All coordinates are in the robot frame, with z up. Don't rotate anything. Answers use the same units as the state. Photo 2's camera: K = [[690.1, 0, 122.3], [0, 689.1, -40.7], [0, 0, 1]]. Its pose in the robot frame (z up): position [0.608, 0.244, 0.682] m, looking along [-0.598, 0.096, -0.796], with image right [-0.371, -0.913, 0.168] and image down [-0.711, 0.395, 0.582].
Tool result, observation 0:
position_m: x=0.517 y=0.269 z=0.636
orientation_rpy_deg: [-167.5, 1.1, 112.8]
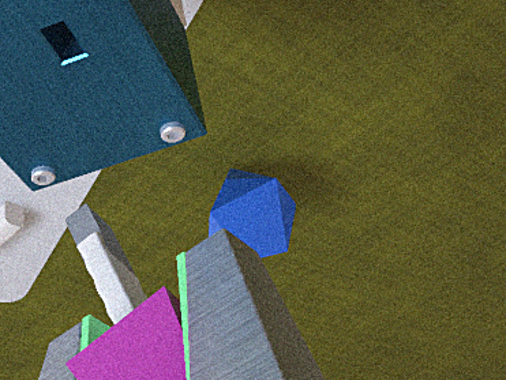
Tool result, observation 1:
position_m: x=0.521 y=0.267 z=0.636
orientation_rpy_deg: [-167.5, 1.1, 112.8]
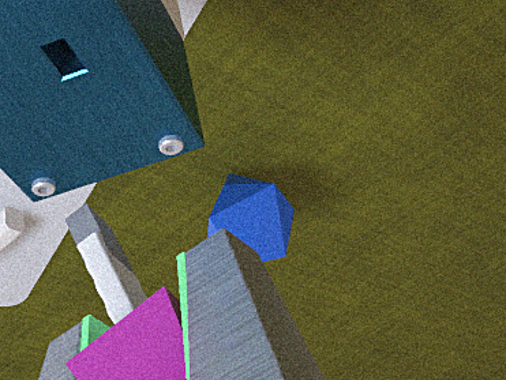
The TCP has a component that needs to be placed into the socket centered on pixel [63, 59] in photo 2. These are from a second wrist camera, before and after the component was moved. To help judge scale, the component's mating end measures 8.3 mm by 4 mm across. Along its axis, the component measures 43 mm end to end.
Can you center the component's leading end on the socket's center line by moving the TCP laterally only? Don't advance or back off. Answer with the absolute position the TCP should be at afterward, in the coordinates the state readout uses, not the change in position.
x=0.531 y=0.266 z=0.636
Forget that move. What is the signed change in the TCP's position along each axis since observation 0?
x=0.004 y=-0.002 z=0.000
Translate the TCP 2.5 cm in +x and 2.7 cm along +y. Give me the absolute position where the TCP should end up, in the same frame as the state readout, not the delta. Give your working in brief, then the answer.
Now at x=0.521 y=0.267 z=0.636
Move by x=0.025 y=0.027 z=0.000
x: 0.521 + 0.025 = 0.546
y: 0.267 + 0.027 = 0.294
z: 0.636 + 0.000 = 0.636
Answer: x=0.546 y=0.294 z=0.636
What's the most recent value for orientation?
[-167.5, 1.1, 112.8]
